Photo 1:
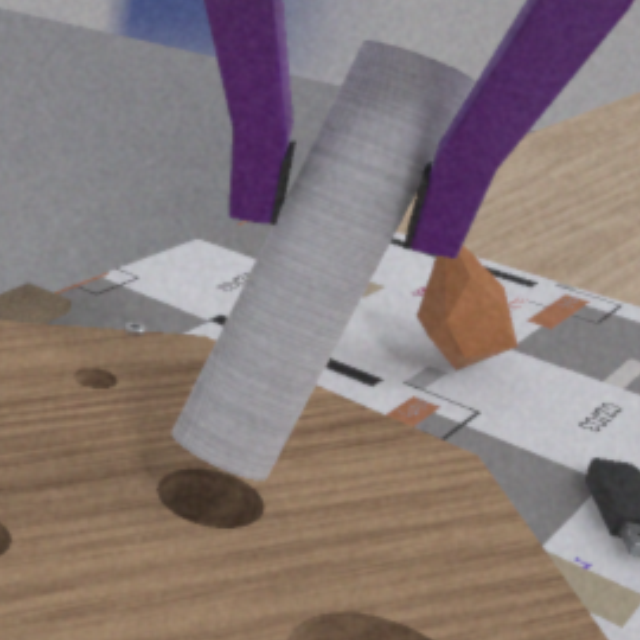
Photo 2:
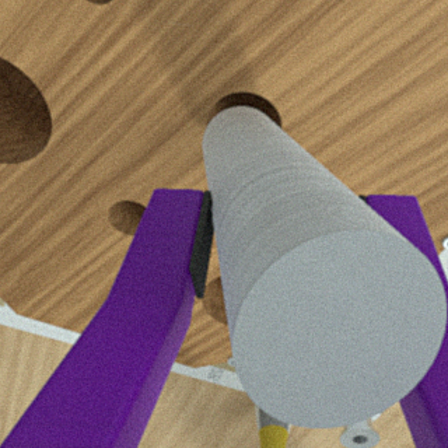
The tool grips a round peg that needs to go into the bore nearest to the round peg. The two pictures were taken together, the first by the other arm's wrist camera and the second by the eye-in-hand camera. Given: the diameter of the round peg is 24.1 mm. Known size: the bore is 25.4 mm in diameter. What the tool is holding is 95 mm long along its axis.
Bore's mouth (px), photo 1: [210, 497]
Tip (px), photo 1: [219, 453]
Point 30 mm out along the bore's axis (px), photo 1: [233, 388]
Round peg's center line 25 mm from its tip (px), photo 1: [267, 359]
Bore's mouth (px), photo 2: [244, 126]
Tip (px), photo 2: [241, 144]
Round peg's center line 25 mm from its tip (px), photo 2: [252, 165]
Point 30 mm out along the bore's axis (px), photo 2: [234, 175]
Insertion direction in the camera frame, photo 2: [0.02, -0.51, 0.86]
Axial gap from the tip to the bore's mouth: 12.3 mm
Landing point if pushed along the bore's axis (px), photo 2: [244, 126]
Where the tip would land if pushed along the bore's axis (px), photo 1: [210, 497]
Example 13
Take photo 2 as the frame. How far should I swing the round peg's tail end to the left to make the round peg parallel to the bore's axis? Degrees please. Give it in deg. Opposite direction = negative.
9
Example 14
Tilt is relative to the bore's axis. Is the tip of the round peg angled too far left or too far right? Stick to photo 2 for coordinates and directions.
Too far left
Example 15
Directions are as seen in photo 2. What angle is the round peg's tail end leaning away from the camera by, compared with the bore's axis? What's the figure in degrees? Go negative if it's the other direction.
-20
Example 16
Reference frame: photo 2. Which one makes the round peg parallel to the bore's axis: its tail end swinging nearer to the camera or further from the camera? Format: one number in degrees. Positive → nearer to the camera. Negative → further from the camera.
-20
